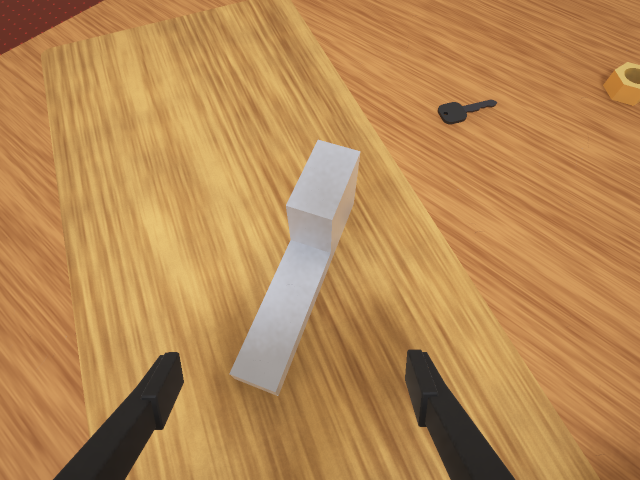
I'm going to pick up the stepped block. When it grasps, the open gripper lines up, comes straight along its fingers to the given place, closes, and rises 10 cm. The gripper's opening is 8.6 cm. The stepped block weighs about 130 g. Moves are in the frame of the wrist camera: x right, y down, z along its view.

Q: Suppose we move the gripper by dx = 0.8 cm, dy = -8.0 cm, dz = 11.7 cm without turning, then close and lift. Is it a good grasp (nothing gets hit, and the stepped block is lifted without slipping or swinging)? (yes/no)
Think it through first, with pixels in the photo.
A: Open fingertips: (253, 194) and (380, 193)
Their height above the table: 3.3 cm
Way in: clear.
The fingers overlap it by 4.4 cm from their tips.
Width at the pads: 3.8 cm
Once gripped, the pads press on it head-on.
Weight: about 130 g
Center of mass: (311, 239)
The pads can hold that.
Answer: yes
